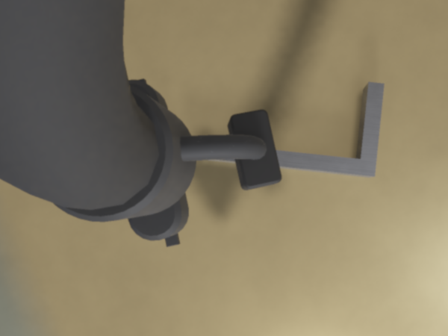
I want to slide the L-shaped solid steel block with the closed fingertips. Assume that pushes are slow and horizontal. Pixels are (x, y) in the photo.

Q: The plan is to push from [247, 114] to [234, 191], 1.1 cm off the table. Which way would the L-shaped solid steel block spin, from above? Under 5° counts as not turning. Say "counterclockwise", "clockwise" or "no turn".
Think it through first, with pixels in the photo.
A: In the photo, it goes mostly down.
The center of mass is at [310, 149].
The push's line passes left of the center of mass.
Pushing down, left of the center of mass, turns it counterclockwise.
Answer: counterclockwise
